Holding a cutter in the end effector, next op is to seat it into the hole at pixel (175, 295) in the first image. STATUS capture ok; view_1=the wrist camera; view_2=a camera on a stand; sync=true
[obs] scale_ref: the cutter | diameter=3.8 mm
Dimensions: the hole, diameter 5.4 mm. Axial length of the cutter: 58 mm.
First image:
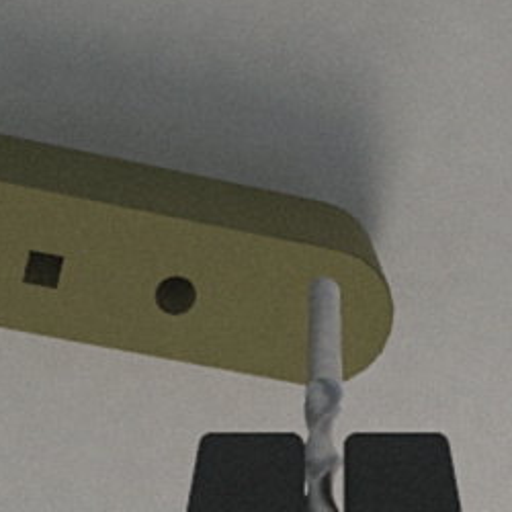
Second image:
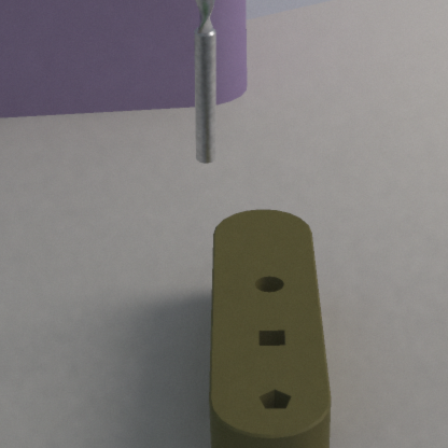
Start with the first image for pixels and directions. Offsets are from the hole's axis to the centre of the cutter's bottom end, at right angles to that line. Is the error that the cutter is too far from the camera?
No
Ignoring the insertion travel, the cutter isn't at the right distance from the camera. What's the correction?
Move it farther from the camera.
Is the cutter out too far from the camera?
No
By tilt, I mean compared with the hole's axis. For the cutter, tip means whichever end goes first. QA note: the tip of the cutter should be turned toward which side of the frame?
Left
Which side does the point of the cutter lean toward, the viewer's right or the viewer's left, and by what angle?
The viewer's right, 6°
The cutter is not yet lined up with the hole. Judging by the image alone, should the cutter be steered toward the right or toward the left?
Toward the left
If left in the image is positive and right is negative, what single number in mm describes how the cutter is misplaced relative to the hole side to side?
-18.1 mm
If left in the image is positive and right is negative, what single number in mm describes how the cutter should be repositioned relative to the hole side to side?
+18.1 mm
